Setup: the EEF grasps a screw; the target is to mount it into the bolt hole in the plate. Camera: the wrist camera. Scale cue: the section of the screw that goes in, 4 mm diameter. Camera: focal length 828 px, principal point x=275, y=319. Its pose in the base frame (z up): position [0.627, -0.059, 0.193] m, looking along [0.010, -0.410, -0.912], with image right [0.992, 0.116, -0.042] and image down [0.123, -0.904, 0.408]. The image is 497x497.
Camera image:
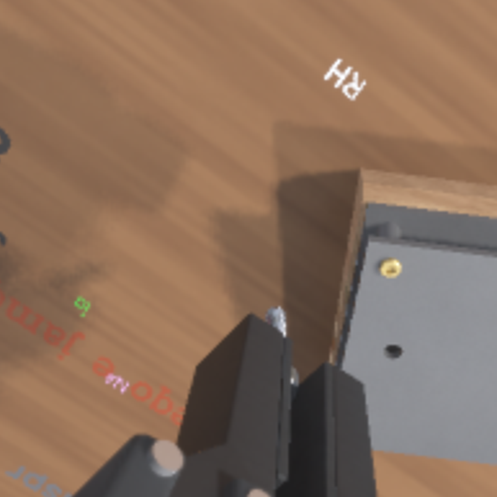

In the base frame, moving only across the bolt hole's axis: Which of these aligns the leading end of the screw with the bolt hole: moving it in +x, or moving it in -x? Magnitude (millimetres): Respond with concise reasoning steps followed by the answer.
Move right ≈ 25.2 mm, along [0.99, 0.13, 0.04]
Move away from the camera ≈ 19.4 mm, along [0.13, -0.95, -0.27]
x: 25.2 × 0.99 + 19.4 × 0.13 = 27.5 mm
=> +x, 27.5 mm
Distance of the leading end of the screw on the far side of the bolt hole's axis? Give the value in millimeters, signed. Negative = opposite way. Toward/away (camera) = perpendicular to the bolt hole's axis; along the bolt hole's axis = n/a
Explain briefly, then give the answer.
Tip at x=275, y=314, bolt hole at x=392, y=351
Gap along the axis ≈ 11.0 mm
Pushed straight in, it lands at x=279, y=281
Its miss has a component of 67.6 px towards the camera
Scale that way ≈ 3.49 px/mm
Offset = 67.6 / 3.49 = 19.4 mm
=> -19.4
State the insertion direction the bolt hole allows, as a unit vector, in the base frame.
[0.00, 0.28, -0.96]
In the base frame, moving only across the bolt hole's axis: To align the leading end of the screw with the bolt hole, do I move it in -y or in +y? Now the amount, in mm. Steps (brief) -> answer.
Move right ≈ 25.2 mm, along [0.99, 0.13, 0.04]
Move away from the camera ≈ 19.4 mm, along [0.13, -0.95, -0.27]
y: 25.2 × 0.13 + 19.4 × -0.95 = -15.2 mm
=> -y, 15.2 mm
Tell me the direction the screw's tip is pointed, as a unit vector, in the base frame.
[-0.10, 0.27, -0.96]
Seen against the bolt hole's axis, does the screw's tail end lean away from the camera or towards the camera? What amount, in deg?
Hard to tell from this view: probably between 33° towards and 16° away. A closer look or another angle would help.
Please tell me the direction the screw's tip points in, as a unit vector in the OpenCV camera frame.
[-0.03, -0.65, 0.76]
